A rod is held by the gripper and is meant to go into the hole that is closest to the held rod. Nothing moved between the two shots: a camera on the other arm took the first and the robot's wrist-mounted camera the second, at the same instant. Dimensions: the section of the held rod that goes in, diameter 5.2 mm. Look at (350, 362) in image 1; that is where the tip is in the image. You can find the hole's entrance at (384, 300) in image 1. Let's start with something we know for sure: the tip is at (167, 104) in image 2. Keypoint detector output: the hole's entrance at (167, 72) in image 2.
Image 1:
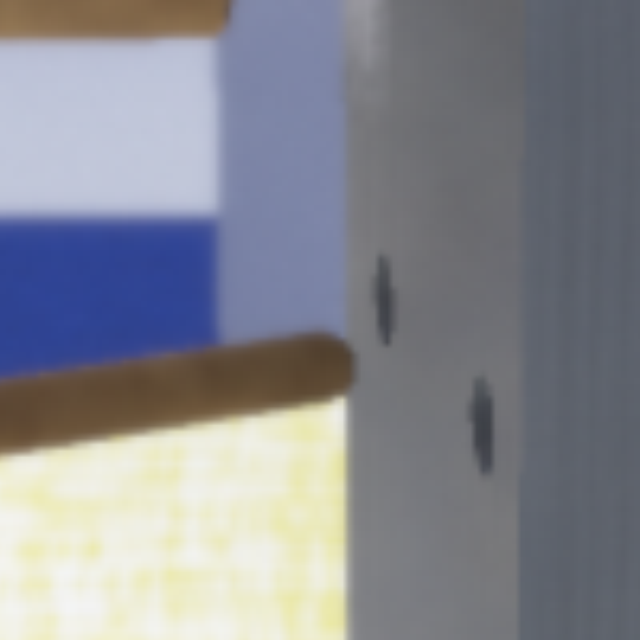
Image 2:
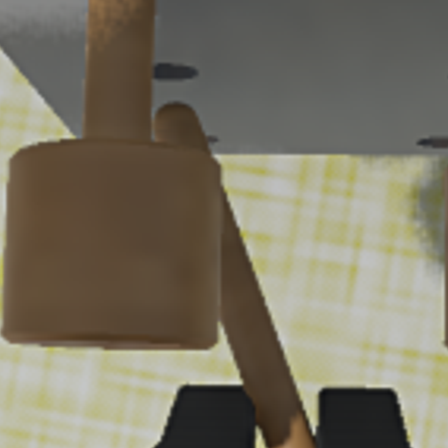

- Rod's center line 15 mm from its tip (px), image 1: (157, 393)
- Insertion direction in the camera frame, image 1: [0.95, -0.05, 0.30]
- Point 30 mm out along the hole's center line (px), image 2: (159, 364)
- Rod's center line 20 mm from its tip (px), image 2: (231, 280)
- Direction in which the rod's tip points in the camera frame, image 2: [-0.34, -0.93, 0.14]
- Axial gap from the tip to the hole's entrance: 2 mm
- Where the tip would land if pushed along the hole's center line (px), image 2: (168, 83)
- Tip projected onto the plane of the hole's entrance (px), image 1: (383, 361)
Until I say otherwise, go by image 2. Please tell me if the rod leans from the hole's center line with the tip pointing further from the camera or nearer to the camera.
Further
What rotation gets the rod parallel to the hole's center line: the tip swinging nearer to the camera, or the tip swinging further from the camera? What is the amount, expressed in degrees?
2° nearer
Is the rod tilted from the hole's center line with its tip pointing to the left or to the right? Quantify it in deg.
21° left
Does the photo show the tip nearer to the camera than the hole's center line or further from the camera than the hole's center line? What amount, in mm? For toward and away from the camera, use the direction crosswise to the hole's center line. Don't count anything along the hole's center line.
5 mm further
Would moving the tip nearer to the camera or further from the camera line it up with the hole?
Nearer
